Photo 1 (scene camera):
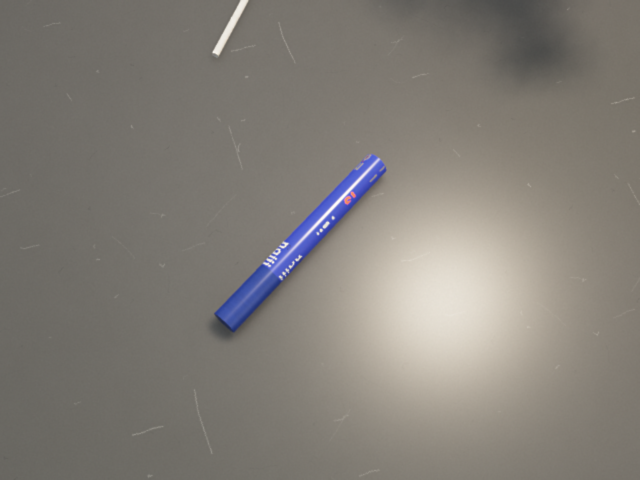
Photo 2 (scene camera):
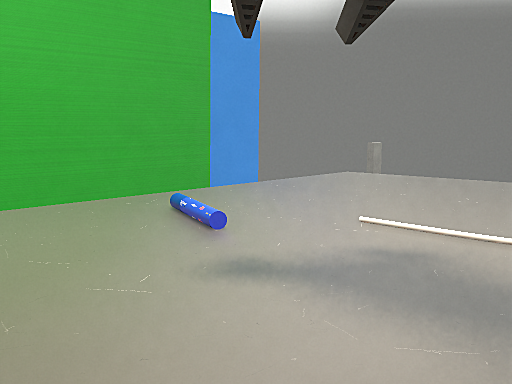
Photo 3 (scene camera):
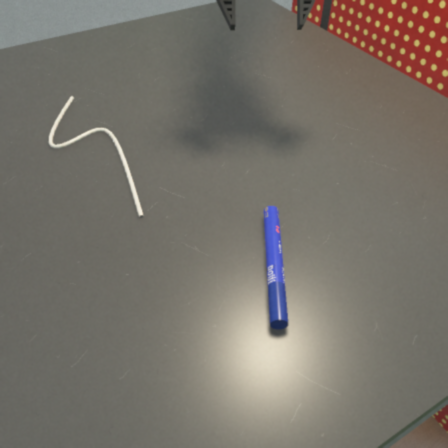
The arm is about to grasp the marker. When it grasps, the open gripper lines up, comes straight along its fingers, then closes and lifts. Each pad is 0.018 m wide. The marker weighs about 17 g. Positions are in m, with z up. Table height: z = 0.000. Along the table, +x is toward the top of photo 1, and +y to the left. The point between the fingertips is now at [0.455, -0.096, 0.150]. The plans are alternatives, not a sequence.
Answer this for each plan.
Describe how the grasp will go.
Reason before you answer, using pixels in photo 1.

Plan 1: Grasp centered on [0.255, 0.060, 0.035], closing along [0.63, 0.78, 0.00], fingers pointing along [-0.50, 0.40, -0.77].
Open fingertips: [206, 252] and [298, 325]
Their height above the table: 0.035 m
Way in: clear.
Between the pads: nothing. They close 0.018 m short of it.
Answer: The fingers miss it, and close on air.

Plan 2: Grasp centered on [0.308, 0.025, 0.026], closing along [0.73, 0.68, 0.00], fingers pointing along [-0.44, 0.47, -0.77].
Open fingertips: [278, 172] and [354, 248]
Their height above the table: 0.026 m
Way in: clear.
Between the pads: nothing. They close 0.005 m short of it.
Answer: The fingers miss it, and close on air.
